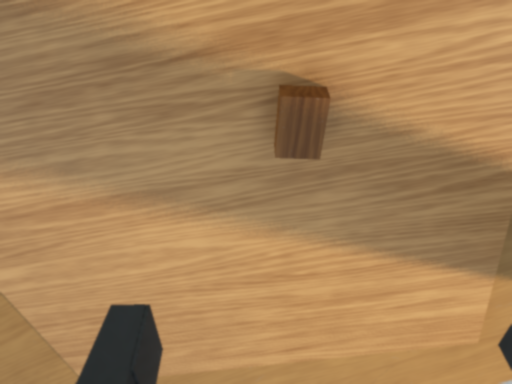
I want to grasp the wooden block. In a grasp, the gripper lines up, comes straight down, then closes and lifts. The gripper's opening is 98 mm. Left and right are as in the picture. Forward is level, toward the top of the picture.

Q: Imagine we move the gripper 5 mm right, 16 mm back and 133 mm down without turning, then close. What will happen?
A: It's held firmly, and lifts cleanly.

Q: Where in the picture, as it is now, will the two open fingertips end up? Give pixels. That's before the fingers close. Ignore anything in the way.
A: (215, 134) and (389, 131)

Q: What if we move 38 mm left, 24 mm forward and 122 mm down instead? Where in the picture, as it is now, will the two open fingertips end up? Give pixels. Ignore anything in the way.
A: (118, 73) and (323, 69)

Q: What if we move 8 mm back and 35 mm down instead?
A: (179, 254) and (452, 249)

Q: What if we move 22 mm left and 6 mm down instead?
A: (86, 310) and (426, 305)

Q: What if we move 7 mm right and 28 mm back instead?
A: (191, 378) and (498, 374)

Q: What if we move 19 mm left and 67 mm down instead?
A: (141, 183) and (382, 179)
